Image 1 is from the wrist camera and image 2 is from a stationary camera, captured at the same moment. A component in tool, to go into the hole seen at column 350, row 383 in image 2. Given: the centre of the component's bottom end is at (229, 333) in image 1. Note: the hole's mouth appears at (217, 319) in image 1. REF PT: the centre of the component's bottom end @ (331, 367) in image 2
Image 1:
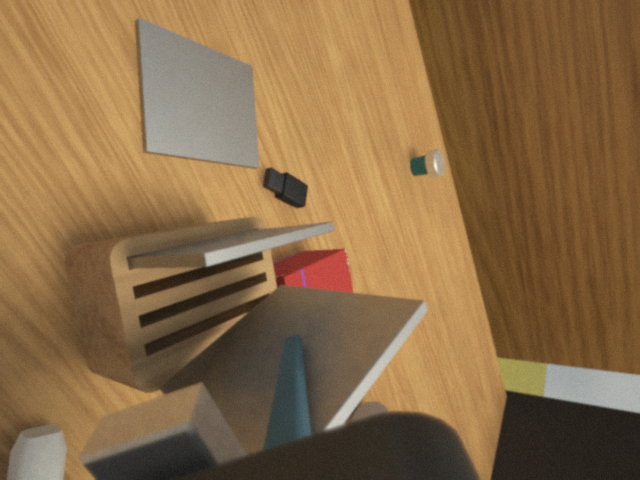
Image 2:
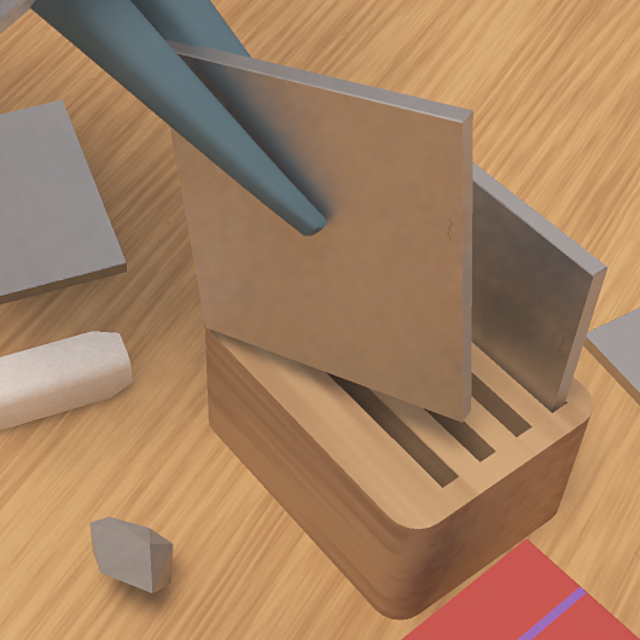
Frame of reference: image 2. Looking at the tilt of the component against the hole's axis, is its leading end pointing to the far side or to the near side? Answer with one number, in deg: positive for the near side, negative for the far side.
7
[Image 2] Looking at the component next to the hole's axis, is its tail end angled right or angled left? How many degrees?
Left, 7°
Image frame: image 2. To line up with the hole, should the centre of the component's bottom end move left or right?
Right
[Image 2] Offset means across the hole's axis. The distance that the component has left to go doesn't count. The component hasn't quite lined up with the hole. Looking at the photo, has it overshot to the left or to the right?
It has overshot to the left.
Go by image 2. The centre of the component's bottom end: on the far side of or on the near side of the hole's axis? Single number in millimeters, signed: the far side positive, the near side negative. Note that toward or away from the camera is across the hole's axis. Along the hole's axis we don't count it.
-2.0
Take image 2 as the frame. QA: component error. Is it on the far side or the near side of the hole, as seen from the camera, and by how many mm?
Near side, 2.0 mm
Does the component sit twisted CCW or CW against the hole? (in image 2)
It sits twisted 20° CCW.
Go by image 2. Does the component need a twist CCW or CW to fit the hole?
It needs a 20° twist CW.
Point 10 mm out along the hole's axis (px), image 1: (234, 321)
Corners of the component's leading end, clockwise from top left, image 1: (158, 388), (280, 284), (284, 291), (163, 396)
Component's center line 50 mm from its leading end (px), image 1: (320, 363)
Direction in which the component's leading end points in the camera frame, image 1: [-0.66, 0.03, 0.75]
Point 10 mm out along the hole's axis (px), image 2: (353, 353)
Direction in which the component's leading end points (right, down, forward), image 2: [0.15, 0.73, 0.67]
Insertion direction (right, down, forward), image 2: [0.05, 0.63, 0.78]
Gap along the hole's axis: 7.5 mm
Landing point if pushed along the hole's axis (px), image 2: (329, 389)
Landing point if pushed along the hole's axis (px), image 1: (216, 332)
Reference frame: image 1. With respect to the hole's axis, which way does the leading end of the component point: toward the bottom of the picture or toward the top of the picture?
Up
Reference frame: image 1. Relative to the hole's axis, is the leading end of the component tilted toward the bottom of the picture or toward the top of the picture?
Up
